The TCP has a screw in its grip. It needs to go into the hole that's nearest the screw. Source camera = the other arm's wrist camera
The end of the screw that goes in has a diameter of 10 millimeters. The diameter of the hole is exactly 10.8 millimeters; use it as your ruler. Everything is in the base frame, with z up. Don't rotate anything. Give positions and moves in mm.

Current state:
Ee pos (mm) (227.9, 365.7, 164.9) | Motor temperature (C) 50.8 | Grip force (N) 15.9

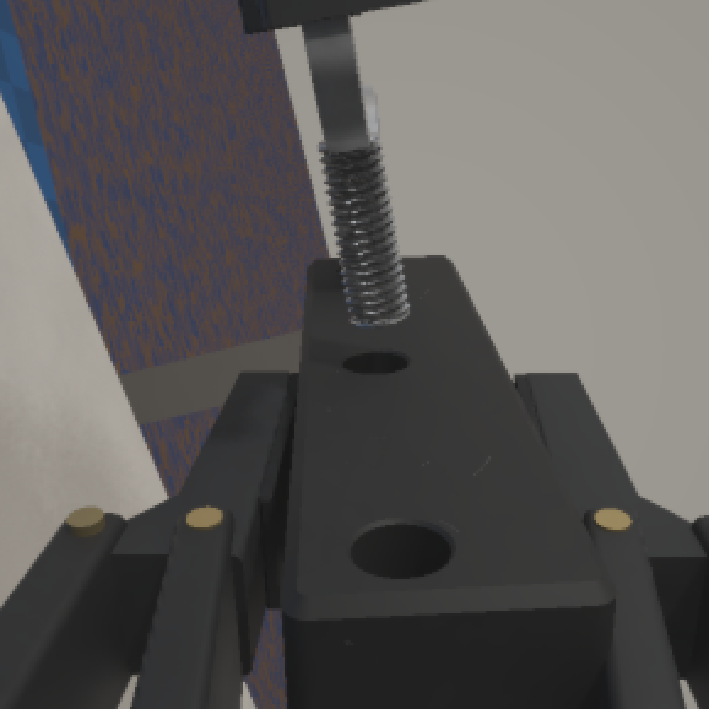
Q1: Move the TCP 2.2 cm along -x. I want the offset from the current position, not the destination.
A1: (-22.0, 0.0, 0.0)
